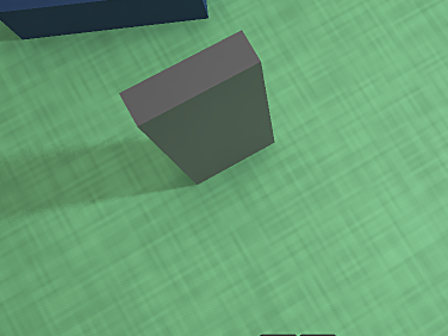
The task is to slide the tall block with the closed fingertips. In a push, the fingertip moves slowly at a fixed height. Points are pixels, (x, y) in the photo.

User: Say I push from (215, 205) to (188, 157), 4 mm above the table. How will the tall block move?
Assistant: It slides, and turns clockwise by about 30° (seen from above).
